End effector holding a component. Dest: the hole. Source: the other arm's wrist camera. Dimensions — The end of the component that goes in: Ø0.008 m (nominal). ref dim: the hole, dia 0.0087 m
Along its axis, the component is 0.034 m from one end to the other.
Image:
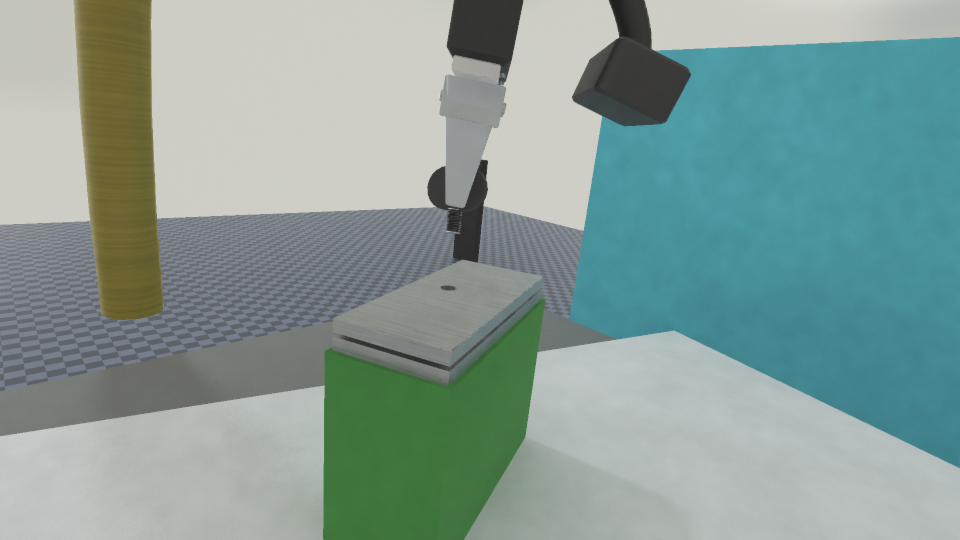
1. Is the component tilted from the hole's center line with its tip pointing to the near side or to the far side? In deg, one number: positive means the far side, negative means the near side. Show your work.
If it were straight, the component would be seen about 78° from end-on
It's seen about 95° from end-on
Its back end leans 95 - 78 = 17° to the far side, so its tip points to the near side
Final answer: -17
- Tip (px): (452, 233)
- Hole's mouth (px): (448, 288)
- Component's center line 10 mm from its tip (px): (454, 213)
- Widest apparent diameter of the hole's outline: 16 px
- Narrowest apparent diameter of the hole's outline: 5 px
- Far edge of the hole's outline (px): (448, 285)
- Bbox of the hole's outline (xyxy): [440, 285, 456, 290]
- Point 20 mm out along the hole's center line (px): (451, 251)
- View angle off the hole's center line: 72°
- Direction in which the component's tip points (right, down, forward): [-0.10, 1.00, 0.00]
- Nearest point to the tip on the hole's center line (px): (453, 232)
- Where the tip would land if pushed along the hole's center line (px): (448, 288)
